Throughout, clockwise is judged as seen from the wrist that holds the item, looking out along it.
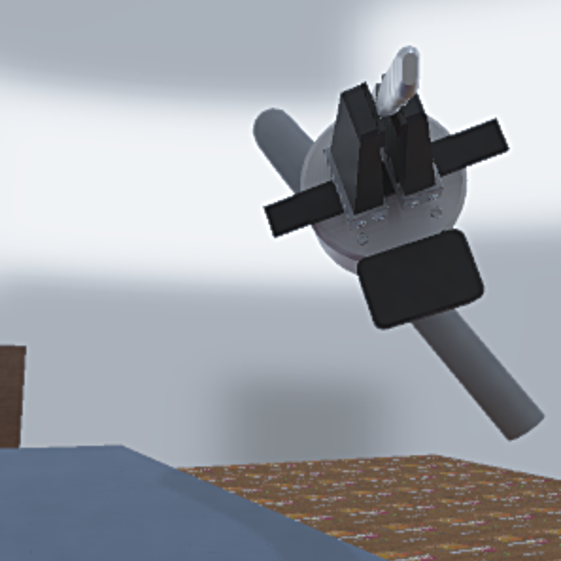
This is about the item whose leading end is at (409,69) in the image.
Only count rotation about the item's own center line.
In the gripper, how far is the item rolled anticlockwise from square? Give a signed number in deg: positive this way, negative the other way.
21

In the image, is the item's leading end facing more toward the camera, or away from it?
Toward

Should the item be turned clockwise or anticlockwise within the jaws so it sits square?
Clockwise
